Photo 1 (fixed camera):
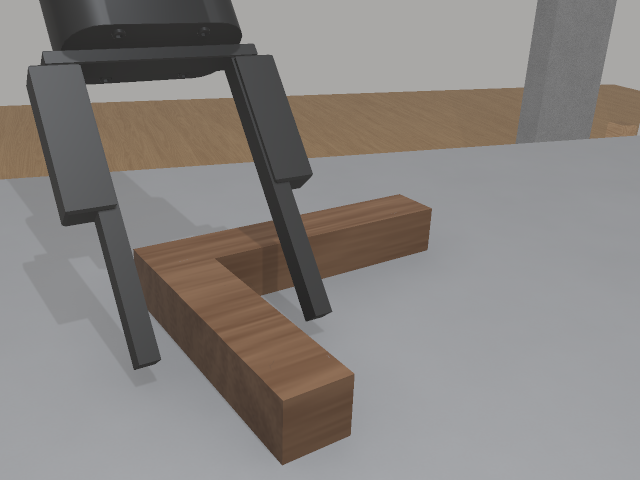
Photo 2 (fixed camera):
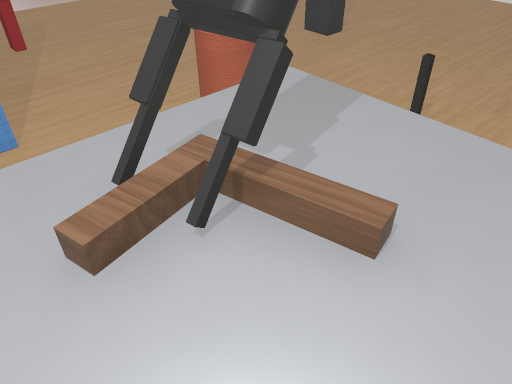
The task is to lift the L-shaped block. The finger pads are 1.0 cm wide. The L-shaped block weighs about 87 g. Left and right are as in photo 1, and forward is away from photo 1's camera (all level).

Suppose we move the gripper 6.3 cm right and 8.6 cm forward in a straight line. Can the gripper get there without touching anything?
No.
